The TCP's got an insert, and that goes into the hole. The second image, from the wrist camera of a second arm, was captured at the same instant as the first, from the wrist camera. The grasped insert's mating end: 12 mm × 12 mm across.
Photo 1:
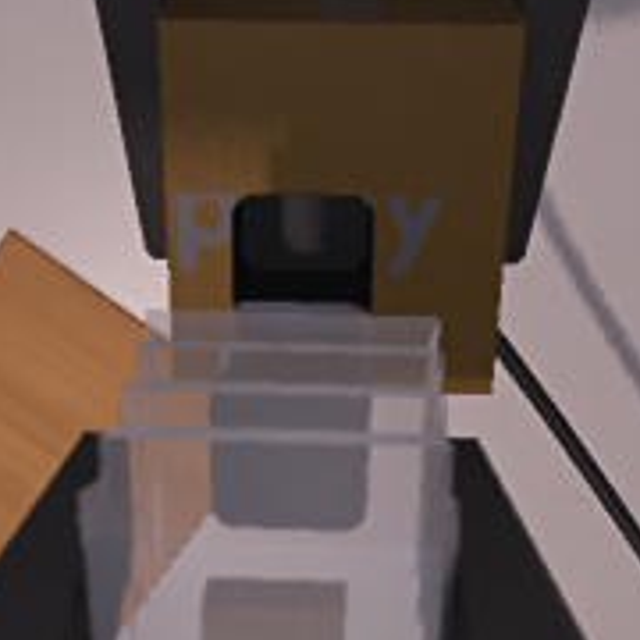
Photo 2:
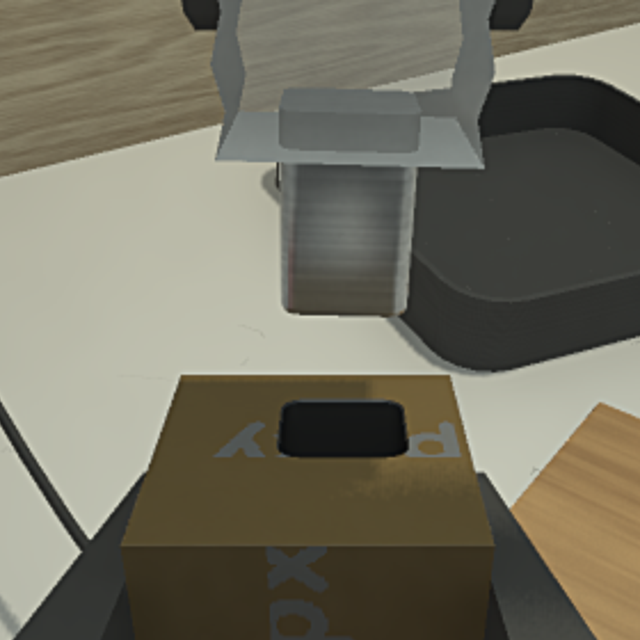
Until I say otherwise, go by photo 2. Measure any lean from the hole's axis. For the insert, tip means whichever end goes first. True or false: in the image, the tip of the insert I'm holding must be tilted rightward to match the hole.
True
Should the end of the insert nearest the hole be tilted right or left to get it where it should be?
right
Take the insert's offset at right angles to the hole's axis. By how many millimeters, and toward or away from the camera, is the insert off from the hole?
5 mm away from the camera.
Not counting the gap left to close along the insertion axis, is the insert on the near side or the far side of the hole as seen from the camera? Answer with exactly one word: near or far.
far
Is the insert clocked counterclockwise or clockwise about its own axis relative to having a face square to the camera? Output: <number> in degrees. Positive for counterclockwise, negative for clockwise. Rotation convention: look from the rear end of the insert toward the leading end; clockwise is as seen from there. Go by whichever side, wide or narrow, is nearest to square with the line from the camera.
1
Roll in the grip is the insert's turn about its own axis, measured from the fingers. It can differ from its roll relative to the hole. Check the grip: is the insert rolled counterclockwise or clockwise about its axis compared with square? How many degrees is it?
0 degrees
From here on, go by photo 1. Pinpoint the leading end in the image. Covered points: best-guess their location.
[299, 366]
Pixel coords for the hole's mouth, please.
[302, 264]
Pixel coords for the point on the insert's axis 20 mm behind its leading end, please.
[287, 477]
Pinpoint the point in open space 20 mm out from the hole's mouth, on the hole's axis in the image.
[298, 356]
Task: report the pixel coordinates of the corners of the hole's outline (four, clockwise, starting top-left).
[232, 195], [374, 197], [368, 328], [234, 326]
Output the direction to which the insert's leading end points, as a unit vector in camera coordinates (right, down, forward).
[0.04, -0.52, 0.85]
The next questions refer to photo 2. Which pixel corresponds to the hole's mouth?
[342, 426]
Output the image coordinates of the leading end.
[343, 294]
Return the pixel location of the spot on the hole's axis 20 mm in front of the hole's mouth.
[343, 226]
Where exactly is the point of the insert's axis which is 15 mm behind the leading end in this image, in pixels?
[348, 131]
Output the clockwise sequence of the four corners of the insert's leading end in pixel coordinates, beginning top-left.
[288, 273], [397, 276], [404, 317], [282, 314]
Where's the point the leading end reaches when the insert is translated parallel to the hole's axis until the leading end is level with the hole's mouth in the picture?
[342, 407]
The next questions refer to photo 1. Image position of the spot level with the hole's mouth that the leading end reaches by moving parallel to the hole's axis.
[301, 309]
